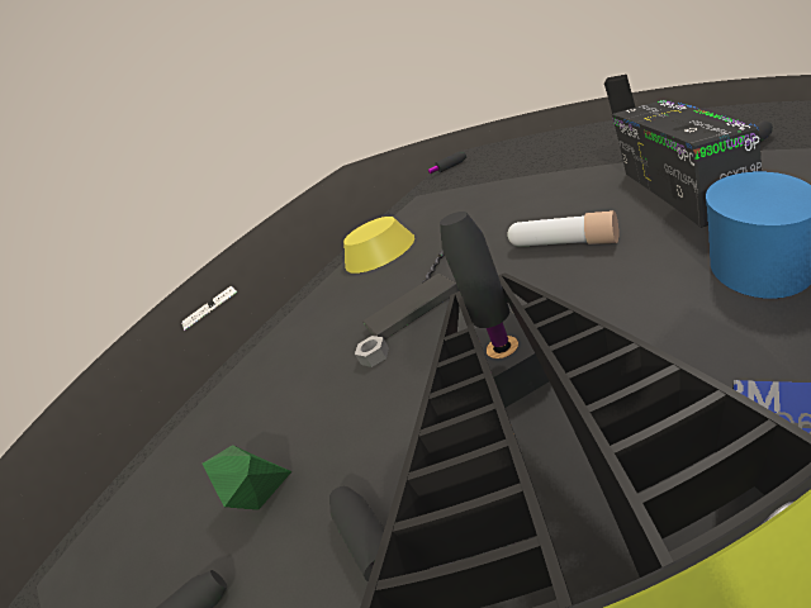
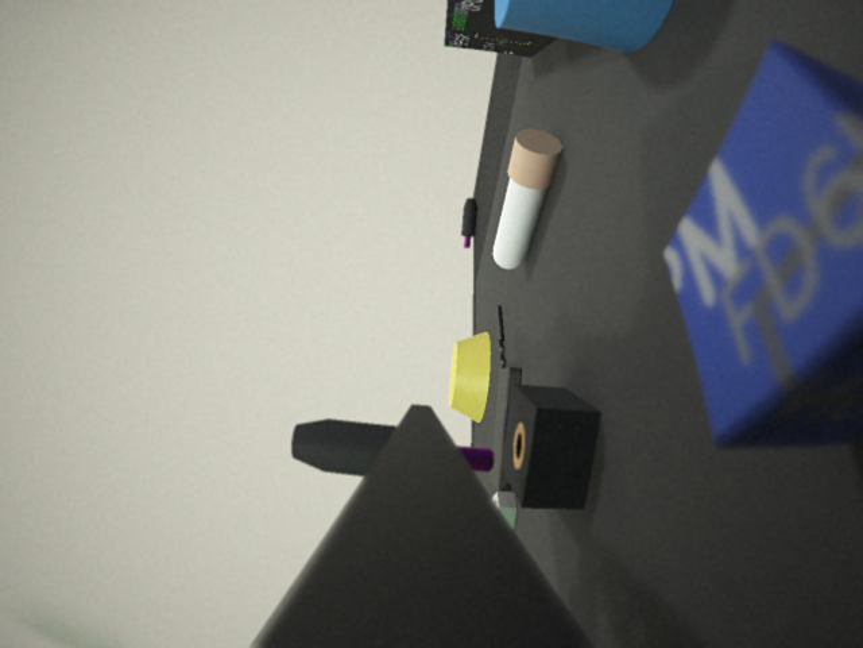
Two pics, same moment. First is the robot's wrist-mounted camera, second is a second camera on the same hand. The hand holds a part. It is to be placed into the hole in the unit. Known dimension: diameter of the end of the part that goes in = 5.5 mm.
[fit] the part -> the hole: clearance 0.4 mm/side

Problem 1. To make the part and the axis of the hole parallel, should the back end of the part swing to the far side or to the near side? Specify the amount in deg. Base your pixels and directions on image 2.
0°

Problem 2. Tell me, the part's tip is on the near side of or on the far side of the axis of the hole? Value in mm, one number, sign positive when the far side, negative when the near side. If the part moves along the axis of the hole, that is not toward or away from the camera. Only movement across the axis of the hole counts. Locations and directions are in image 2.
-5.7
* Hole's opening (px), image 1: (502, 346)
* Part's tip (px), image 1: (500, 342)
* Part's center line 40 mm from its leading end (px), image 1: (458, 229)
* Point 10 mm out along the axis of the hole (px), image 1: (493, 323)
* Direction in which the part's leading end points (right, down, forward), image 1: [0.39, 0.79, 0.47]
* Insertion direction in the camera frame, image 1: [0.39, 0.79, 0.47]
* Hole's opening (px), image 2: (519, 445)
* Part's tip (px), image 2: (492, 460)
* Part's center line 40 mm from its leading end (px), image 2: (311, 443)
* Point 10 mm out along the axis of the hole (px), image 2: (476, 443)
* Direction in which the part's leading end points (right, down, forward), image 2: [1.00, 0.09, 0.03]
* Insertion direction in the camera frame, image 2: [1.00, 0.09, 0.03]
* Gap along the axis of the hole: 7.0 mm
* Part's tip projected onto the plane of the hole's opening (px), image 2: (523, 462)
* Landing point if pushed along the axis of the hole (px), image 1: (506, 359)

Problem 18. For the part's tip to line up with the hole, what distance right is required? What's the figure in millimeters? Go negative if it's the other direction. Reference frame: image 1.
0.0
